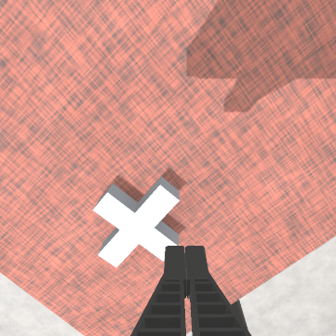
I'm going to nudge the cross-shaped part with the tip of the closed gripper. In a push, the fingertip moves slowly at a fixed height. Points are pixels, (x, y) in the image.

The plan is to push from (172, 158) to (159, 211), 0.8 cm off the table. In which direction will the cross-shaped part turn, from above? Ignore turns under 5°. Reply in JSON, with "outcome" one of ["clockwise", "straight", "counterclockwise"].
{"outcome": "clockwise"}

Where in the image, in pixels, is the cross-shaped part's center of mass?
(138, 222)

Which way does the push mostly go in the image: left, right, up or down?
down
